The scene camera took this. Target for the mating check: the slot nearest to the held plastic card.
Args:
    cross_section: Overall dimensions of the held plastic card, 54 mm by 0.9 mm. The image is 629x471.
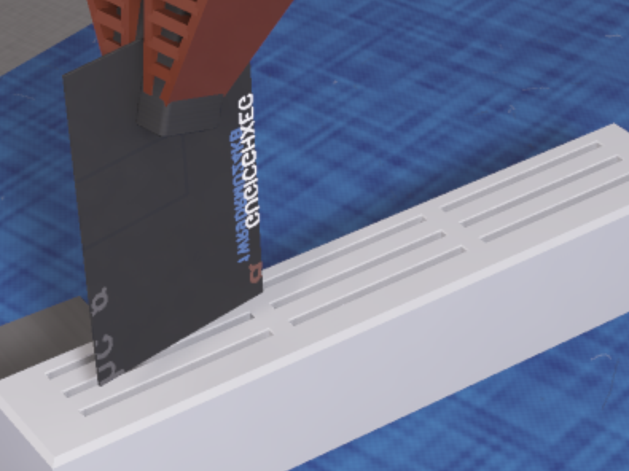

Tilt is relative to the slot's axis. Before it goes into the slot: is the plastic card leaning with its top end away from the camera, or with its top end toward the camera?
away
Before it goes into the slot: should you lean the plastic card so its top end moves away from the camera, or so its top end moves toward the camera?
toward
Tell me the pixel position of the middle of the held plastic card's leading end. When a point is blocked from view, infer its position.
(182, 338)
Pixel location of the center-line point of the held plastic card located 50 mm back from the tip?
(168, 166)
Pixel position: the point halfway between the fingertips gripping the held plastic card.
(160, 117)
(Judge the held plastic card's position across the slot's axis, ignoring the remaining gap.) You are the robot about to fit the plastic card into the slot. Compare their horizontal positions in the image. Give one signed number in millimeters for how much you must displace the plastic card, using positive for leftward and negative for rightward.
+2 mm
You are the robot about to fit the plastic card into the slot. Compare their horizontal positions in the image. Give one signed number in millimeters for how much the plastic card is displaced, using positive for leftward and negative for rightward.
-2 mm
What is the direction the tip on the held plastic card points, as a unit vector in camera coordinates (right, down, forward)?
[0.08, 0.82, 0.57]
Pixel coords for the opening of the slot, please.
(178, 371)
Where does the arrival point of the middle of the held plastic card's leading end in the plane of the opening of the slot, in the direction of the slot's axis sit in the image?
(184, 368)
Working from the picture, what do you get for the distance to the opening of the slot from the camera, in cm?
52.1 cm
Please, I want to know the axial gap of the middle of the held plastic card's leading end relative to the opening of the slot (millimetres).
10 mm
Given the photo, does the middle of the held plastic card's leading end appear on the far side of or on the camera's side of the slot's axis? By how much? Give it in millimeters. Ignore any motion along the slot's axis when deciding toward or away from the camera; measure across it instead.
Far side, 1 mm
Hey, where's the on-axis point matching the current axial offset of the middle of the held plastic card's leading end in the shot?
(176, 340)
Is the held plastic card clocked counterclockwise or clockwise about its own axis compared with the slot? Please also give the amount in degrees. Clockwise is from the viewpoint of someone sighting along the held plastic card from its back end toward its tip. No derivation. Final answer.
Counterclockwise, 10°
